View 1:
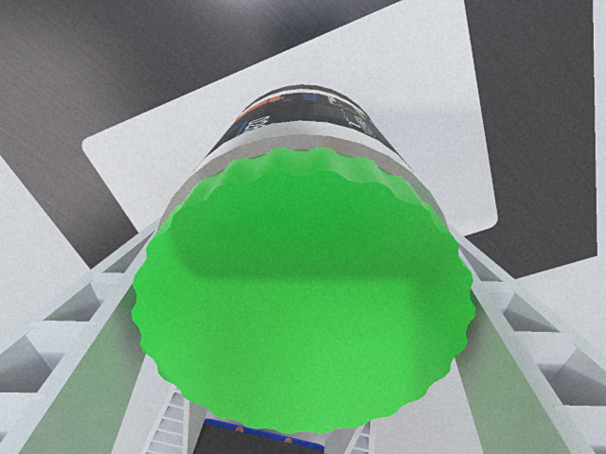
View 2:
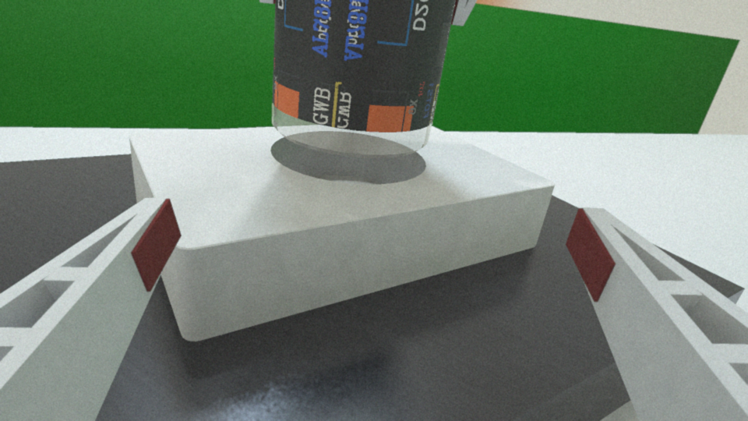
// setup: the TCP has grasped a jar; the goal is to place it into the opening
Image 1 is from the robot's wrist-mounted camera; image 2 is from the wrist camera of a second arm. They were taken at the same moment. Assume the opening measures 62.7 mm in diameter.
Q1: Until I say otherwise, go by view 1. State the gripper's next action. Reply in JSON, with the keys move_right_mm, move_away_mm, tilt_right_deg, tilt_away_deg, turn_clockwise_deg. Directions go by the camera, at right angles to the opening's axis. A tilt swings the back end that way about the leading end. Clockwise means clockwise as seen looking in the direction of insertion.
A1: {"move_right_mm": 0.2, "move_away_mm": 0.2, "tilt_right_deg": 0, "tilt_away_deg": -1, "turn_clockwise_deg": 0}
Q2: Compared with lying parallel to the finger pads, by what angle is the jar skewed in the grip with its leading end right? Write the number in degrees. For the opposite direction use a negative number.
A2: -1
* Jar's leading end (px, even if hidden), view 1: (302, 177)
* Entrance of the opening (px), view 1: (303, 170)
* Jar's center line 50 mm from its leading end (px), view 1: (303, 248)
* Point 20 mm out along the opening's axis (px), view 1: (303, 189)
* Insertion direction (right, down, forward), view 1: [0.01, -0.46, 0.89]
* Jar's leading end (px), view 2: (351, 132)
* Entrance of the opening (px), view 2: (349, 153)
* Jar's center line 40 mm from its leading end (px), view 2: (363, 24)
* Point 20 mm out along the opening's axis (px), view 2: (354, 104)
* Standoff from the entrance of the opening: 8.9 mm
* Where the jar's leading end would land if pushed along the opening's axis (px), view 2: (349, 153)
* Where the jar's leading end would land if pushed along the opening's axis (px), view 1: (303, 170)
